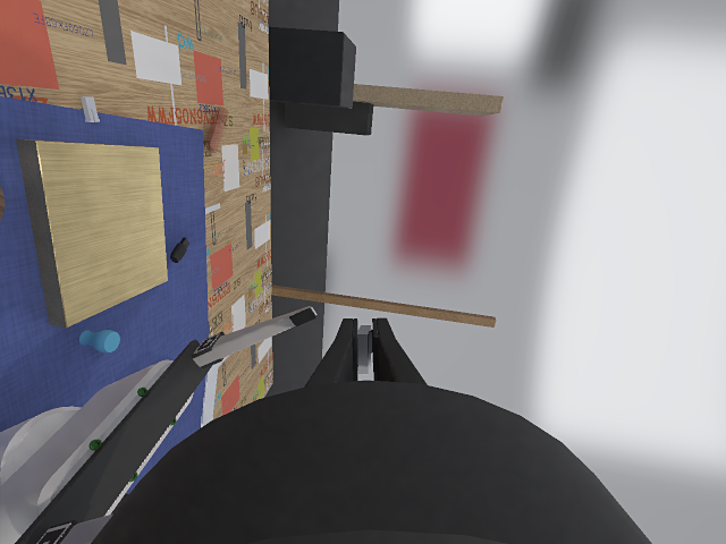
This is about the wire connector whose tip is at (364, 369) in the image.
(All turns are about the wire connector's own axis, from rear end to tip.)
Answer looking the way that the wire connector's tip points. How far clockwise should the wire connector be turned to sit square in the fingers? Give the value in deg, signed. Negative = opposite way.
-10

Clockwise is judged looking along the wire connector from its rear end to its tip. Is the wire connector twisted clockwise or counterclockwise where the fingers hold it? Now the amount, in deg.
clockwise, 10 deg
